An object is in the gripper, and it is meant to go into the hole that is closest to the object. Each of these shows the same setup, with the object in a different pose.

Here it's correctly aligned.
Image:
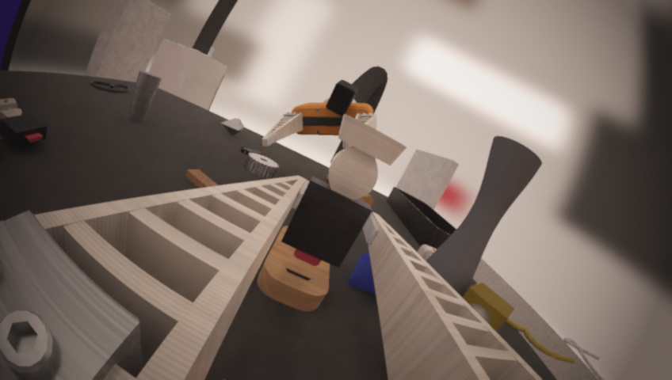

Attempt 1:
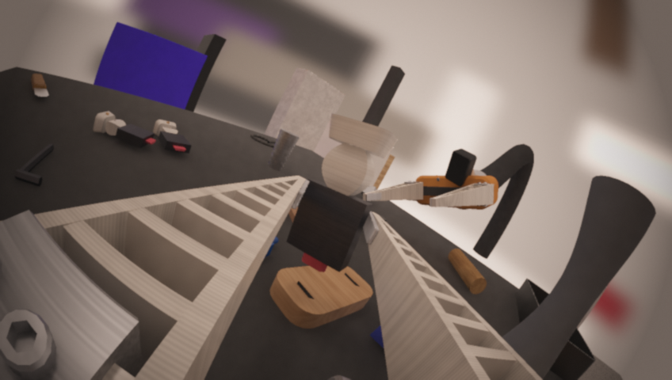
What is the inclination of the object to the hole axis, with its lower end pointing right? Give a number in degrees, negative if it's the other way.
7
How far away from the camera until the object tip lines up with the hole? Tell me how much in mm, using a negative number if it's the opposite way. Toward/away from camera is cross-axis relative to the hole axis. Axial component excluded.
4.5
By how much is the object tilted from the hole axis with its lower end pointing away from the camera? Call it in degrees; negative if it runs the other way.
-4
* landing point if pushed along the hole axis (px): (297, 291)

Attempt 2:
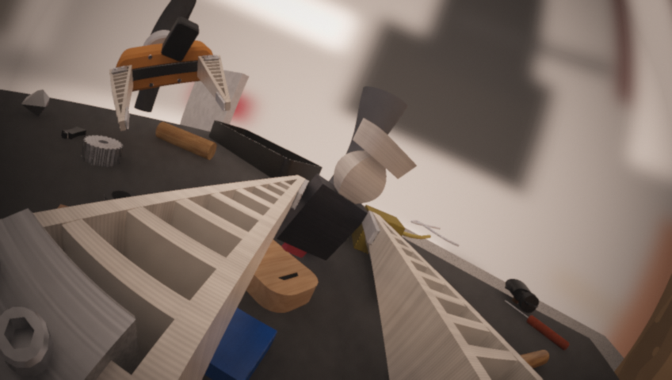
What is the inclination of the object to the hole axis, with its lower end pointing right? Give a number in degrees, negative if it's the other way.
-17
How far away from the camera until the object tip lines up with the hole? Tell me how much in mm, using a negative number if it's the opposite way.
-1.0
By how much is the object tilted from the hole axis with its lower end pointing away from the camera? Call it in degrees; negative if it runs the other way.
3
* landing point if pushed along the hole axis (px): (284, 273)

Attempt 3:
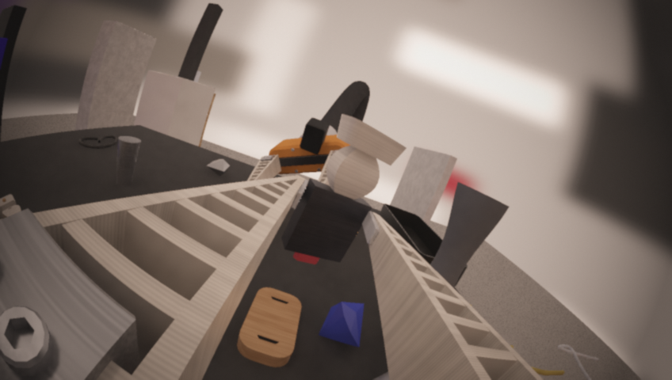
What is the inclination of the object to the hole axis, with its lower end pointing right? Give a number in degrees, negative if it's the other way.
-6
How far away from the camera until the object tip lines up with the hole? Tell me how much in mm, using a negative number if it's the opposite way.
-0.4
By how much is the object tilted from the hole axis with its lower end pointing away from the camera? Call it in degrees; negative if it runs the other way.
0
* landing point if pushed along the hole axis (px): (274, 341)

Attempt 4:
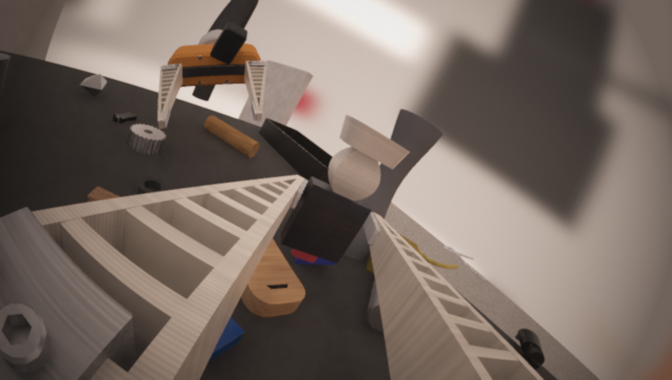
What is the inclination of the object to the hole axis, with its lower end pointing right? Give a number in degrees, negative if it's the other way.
0
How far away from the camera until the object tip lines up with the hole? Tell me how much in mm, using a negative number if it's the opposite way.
2.1
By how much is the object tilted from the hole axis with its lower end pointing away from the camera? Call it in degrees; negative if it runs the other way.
0
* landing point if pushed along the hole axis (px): (283, 292)

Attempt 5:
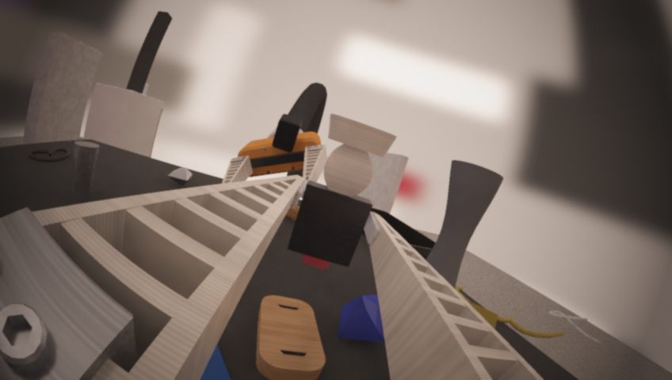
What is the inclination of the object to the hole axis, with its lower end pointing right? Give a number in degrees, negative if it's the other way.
-1
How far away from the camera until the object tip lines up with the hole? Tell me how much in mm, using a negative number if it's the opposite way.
-14.7
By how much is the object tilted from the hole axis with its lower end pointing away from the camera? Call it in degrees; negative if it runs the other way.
5
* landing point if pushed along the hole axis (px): (291, 335)

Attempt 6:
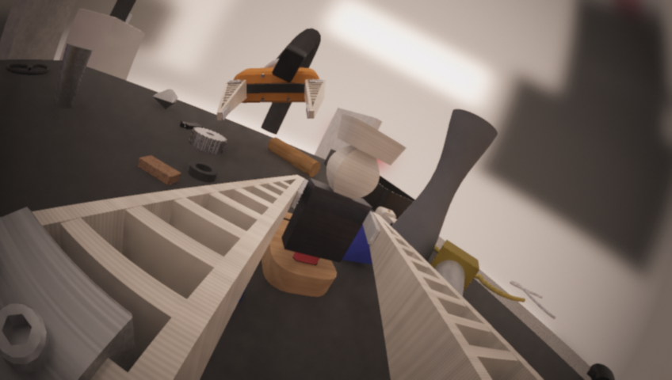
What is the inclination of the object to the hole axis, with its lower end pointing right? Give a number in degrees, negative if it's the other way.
0
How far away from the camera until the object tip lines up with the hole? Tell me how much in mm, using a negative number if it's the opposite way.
-0.1
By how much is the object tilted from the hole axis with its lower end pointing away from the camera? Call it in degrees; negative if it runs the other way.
0
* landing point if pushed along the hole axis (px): (305, 261)
